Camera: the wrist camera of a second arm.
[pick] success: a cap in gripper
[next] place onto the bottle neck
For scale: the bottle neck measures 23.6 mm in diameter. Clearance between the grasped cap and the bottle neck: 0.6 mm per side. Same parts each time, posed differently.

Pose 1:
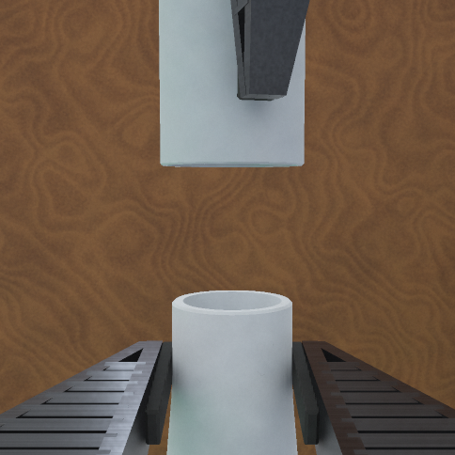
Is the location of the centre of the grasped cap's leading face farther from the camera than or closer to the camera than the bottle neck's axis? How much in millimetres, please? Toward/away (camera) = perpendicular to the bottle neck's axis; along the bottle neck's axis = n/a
0.0 mm

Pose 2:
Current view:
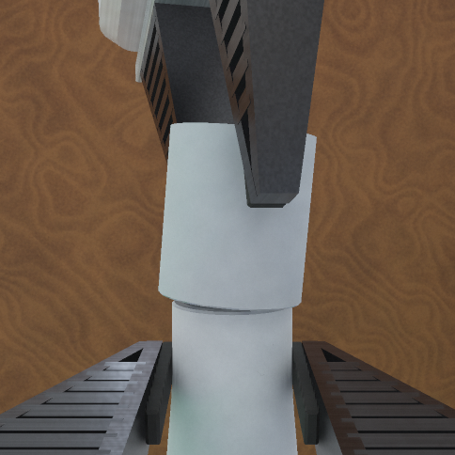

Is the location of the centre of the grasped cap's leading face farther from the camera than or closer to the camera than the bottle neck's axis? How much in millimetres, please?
closer, 2.2 mm

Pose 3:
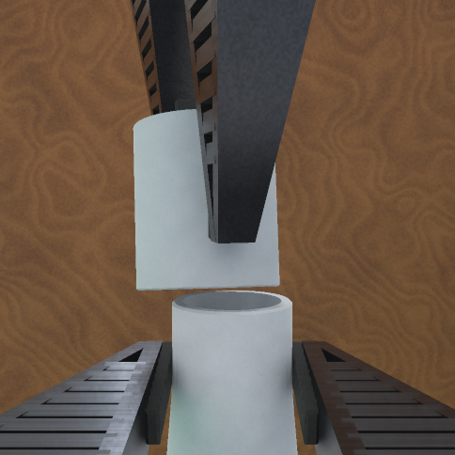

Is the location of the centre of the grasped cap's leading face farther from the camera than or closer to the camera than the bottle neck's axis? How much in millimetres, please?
closer, 1.9 mm

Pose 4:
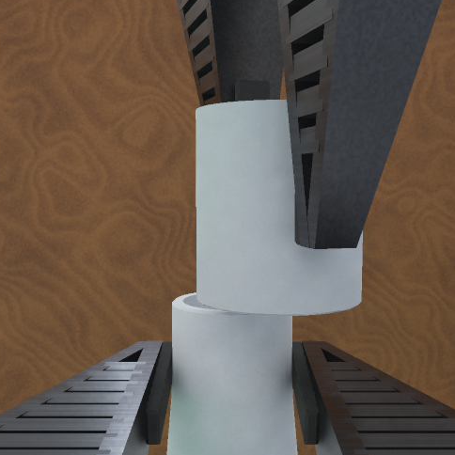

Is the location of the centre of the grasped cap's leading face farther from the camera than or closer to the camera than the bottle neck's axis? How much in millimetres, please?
closer, 16.8 mm

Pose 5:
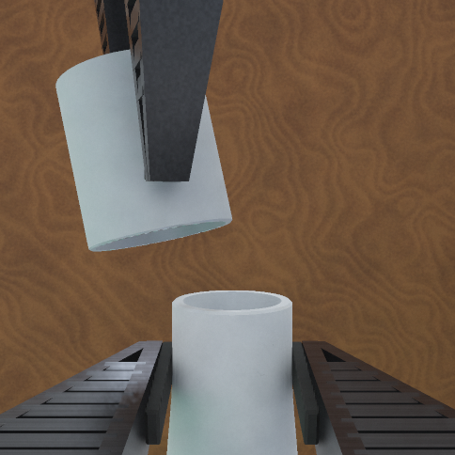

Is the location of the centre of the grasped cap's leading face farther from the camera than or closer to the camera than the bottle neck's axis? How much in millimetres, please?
closer, 2.5 mm

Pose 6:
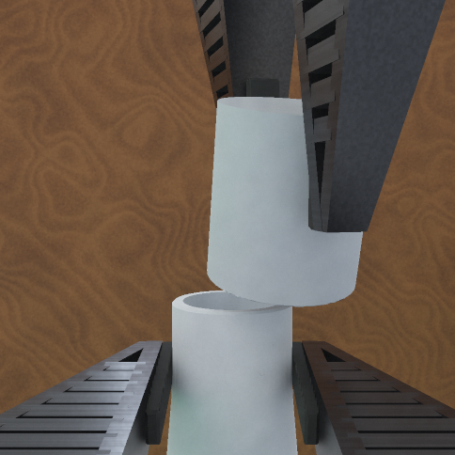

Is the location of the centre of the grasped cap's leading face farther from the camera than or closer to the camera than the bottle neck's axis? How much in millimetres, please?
closer, 5.6 mm

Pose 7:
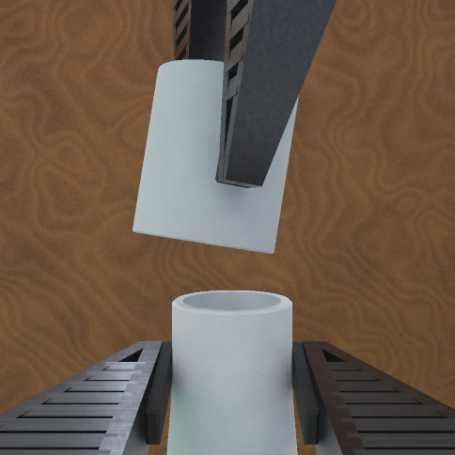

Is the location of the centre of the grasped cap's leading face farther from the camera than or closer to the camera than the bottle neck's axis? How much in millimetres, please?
closer, 0.9 mm

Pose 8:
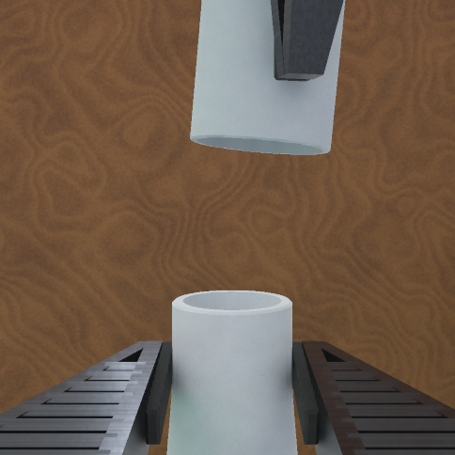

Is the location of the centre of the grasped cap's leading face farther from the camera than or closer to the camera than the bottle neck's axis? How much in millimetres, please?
farther, 2.7 mm
